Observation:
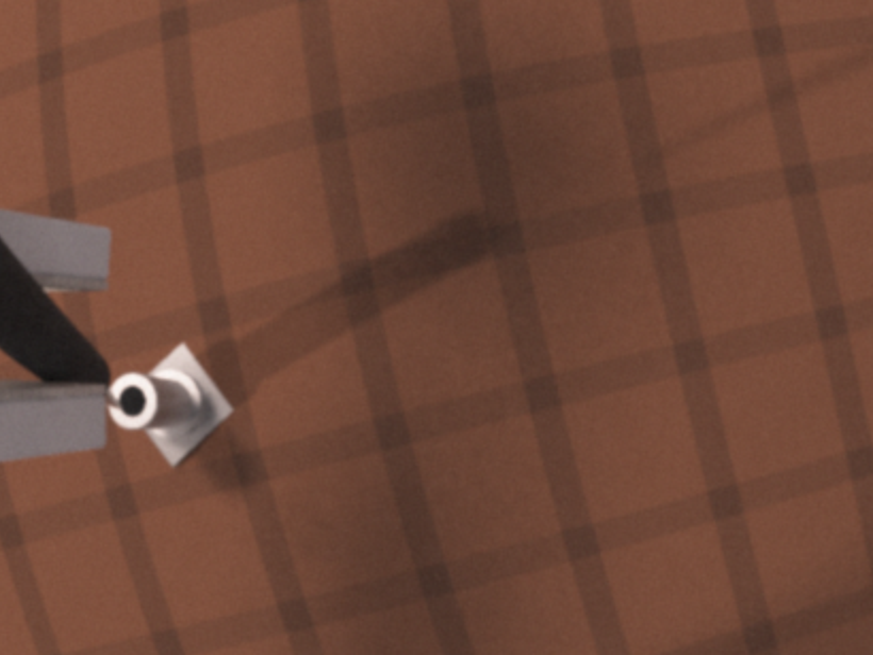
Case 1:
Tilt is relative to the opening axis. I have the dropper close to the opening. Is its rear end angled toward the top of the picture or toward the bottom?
Top
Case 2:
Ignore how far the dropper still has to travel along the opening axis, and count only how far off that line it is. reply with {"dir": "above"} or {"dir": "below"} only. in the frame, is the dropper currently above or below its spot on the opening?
{"dir": "below"}
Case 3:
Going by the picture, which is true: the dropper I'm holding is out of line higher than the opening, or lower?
lower
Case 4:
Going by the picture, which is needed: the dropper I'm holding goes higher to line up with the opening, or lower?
higher
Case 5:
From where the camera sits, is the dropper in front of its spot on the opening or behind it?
in front
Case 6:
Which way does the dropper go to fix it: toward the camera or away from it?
Away from the camera, 2.8 mm.
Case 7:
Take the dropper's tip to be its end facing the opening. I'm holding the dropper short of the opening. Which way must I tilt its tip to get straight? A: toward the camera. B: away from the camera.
A
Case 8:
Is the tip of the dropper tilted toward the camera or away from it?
away
